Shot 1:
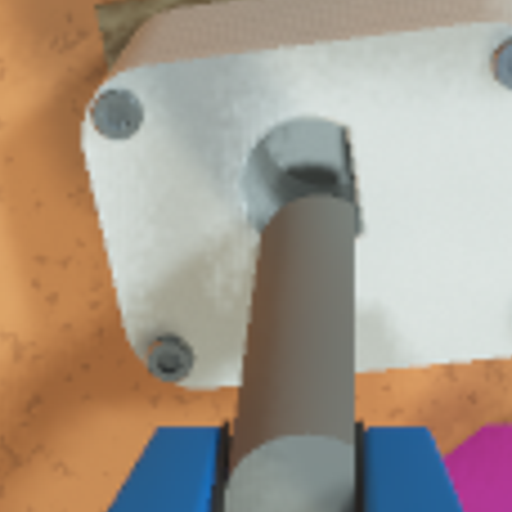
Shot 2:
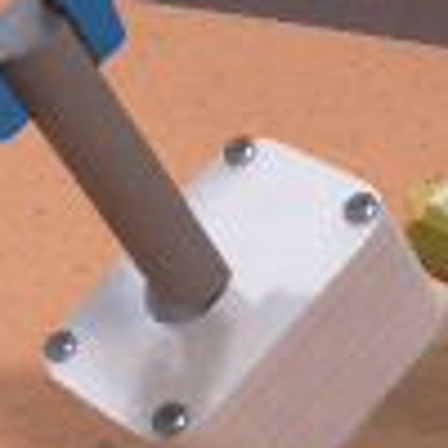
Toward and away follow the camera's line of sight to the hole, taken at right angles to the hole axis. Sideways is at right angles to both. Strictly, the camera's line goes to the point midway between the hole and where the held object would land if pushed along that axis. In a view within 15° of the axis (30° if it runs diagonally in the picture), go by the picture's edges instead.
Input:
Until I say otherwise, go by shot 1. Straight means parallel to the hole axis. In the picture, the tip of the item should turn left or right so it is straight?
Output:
right

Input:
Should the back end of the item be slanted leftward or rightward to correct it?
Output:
It should be slanted leftward.

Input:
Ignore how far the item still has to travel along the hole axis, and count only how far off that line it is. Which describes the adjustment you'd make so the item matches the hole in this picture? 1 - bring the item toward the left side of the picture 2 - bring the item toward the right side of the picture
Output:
1

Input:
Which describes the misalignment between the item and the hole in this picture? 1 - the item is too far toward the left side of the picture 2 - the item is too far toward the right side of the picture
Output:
2

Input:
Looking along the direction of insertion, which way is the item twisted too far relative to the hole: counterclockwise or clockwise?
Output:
clockwise

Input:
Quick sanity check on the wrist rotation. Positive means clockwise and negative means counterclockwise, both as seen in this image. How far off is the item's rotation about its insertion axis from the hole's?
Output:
7.9°

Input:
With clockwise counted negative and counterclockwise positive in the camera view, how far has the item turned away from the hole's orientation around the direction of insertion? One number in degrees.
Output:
-7.9°

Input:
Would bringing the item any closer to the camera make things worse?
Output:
No

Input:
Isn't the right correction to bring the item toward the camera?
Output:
Yes
